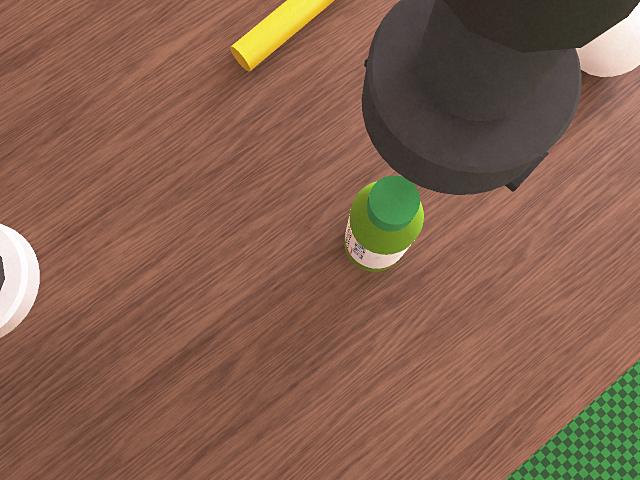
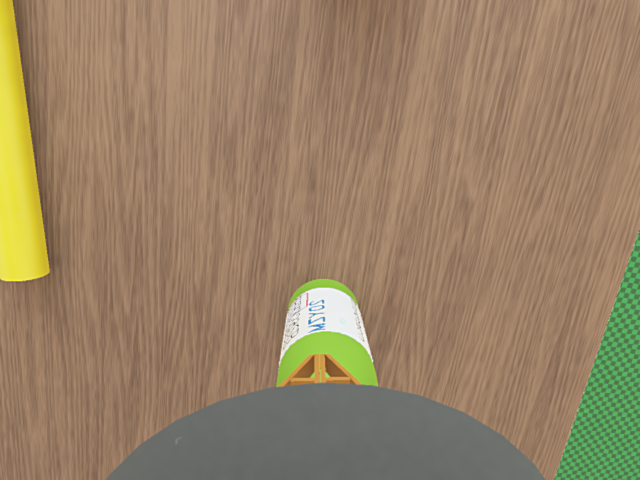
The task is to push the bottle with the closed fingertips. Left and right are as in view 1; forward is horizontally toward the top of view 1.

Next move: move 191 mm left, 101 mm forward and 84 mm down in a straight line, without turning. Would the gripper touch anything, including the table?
No.
